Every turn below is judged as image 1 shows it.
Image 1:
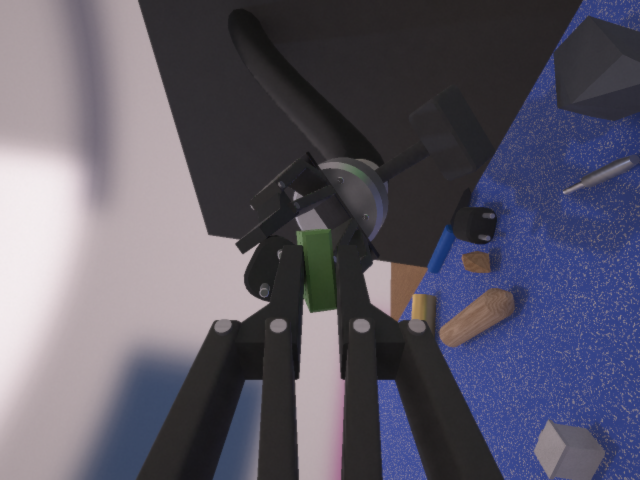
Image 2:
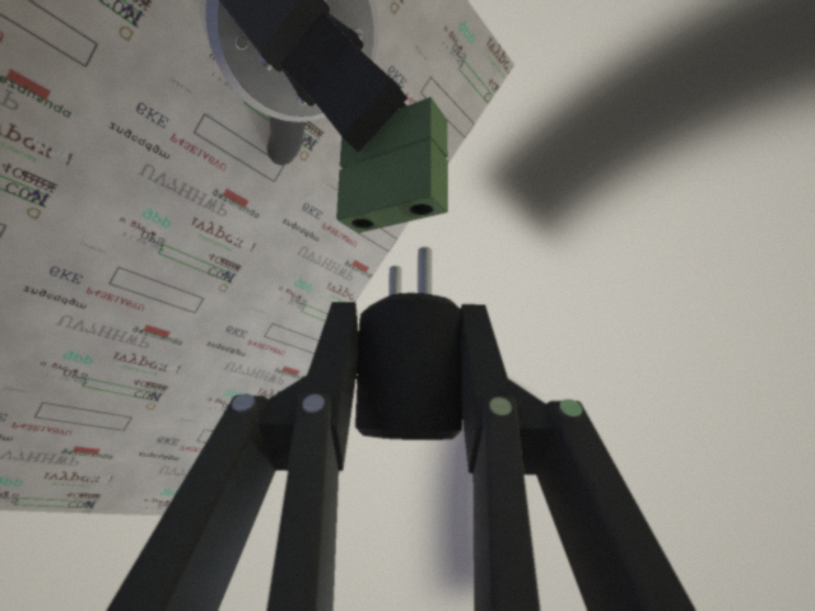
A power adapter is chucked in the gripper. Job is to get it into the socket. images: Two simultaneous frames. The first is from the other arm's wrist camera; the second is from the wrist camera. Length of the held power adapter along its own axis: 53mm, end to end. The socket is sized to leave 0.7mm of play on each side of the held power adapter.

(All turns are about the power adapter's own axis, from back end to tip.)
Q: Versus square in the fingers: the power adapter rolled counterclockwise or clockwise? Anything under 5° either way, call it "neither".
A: counterclockwise

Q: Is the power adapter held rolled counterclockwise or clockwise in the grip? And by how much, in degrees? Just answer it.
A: counterclockwise, 28°
